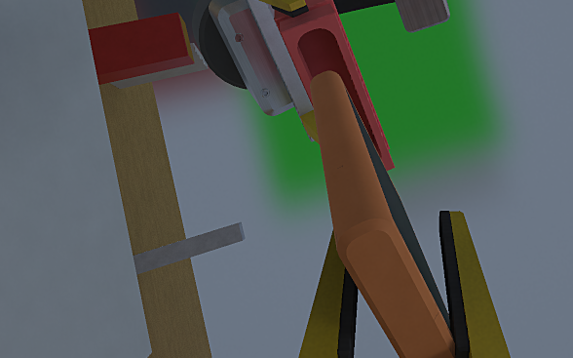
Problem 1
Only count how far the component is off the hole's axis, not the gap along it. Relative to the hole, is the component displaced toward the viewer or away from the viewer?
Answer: Away from the viewer
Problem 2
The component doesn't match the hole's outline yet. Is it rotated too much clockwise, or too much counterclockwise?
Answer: It's rotated too much counterclockwise.
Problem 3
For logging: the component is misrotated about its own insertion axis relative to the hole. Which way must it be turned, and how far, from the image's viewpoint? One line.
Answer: clockwise 4 degrees
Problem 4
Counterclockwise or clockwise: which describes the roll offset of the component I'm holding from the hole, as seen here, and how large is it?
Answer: Counterclockwise, 4°.
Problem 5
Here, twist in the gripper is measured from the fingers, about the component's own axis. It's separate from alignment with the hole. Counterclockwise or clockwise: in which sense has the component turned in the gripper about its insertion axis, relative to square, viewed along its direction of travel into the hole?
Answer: Counterclockwise
